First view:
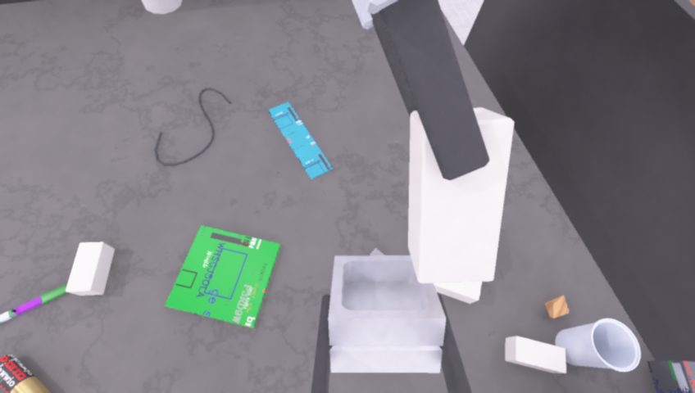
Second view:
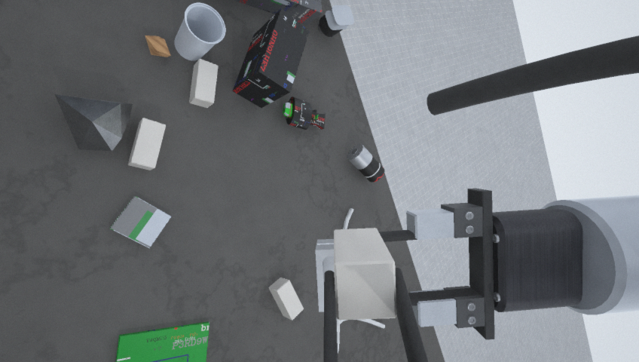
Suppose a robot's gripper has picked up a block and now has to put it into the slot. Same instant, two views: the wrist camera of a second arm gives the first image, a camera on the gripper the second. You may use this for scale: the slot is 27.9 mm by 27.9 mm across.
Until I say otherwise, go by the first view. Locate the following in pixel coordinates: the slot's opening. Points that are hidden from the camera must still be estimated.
(382, 282)
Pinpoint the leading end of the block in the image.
(446, 263)
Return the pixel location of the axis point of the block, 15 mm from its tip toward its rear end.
(449, 221)
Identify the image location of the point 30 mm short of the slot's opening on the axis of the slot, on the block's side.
(384, 203)
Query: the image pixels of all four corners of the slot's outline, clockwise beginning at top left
(343, 260), (416, 260), (431, 310), (340, 310)
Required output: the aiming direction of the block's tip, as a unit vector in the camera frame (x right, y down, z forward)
[0.05, 0.93, 0.37]
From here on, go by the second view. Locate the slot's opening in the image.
(348, 280)
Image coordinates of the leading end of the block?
(356, 249)
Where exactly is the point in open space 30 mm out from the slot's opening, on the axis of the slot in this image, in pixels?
(352, 305)
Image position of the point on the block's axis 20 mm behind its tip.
(359, 263)
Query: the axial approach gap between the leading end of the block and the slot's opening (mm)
11
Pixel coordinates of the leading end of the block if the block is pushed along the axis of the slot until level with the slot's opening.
(354, 243)
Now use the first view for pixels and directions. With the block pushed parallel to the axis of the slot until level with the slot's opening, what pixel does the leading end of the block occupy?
(443, 290)
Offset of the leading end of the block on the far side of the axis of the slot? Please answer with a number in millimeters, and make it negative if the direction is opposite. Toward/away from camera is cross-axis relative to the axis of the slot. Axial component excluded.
0
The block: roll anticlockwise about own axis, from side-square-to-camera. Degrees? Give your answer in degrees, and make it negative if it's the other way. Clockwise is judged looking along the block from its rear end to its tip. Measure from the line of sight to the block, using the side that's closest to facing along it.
16
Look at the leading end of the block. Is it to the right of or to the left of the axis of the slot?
Right
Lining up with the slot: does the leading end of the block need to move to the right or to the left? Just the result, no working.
Left
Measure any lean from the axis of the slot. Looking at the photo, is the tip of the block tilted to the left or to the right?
To the right.
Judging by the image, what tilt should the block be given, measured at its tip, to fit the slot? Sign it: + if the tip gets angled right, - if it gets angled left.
-2°
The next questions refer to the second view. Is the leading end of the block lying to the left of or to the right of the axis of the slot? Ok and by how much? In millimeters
7 mm right
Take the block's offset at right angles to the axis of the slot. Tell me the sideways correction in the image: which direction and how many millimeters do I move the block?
Left, 7 mm
